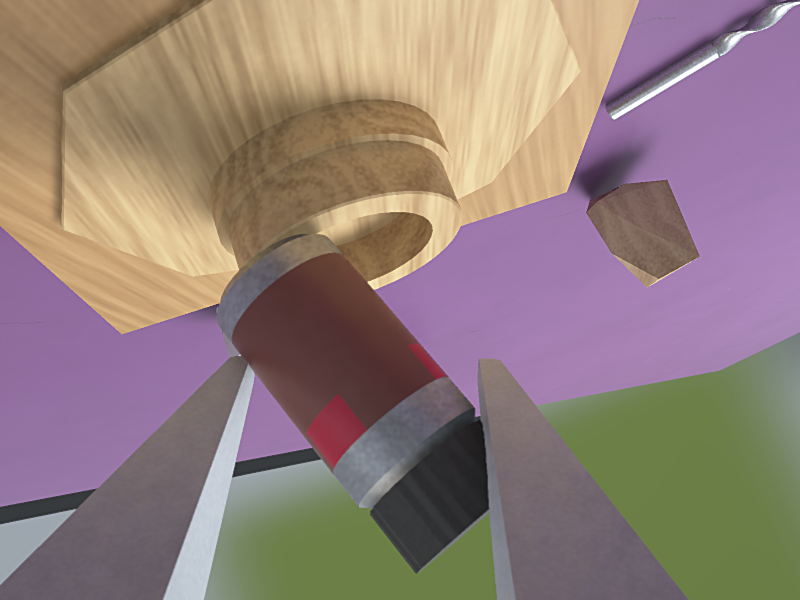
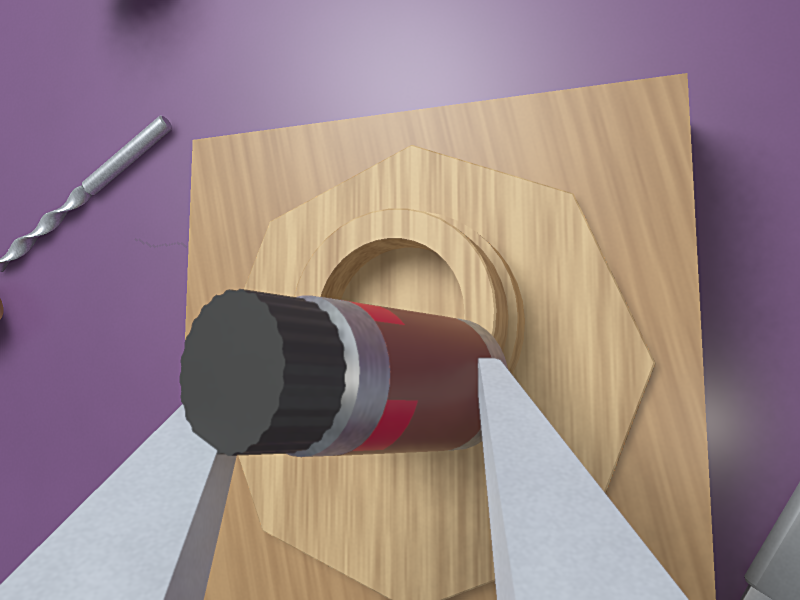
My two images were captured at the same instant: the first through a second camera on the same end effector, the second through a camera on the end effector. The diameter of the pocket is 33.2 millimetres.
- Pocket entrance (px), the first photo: x=355, y=255
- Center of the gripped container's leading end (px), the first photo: x=269, y=275
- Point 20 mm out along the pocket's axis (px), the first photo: x=386, y=345
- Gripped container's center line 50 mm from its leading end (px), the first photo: x=448, y=494
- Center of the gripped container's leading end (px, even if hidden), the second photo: x=460, y=384
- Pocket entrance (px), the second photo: x=388, y=314
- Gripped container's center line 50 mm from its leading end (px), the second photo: x=262, y=373
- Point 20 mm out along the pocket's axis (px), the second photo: x=350, y=302
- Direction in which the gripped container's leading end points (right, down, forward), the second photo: [0.65, 0.11, 0.76]
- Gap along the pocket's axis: 5.1 mm
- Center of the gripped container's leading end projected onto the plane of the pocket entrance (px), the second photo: x=466, y=385
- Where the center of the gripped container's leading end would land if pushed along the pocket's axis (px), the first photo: x=262, y=251

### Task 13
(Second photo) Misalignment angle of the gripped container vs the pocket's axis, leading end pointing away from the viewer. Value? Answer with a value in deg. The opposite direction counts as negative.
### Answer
-19.6

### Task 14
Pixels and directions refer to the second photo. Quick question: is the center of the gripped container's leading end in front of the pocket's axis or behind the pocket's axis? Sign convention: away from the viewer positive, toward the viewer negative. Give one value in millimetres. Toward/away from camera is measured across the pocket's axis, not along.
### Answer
-20.4

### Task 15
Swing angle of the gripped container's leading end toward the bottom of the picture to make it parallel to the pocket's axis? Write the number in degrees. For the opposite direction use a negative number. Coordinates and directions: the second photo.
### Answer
5.5

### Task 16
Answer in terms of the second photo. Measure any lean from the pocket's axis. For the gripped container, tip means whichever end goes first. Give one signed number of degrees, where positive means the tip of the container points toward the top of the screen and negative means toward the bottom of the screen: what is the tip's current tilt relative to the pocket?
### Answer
5.5

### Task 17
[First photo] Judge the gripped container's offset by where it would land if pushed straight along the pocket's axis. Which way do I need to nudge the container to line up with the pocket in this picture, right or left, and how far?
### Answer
Right, 16.8 mm

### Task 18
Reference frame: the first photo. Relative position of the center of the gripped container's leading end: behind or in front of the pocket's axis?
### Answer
In front

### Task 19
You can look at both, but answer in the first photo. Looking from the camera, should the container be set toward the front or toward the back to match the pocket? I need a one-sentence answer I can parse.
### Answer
It should be set toward the back.
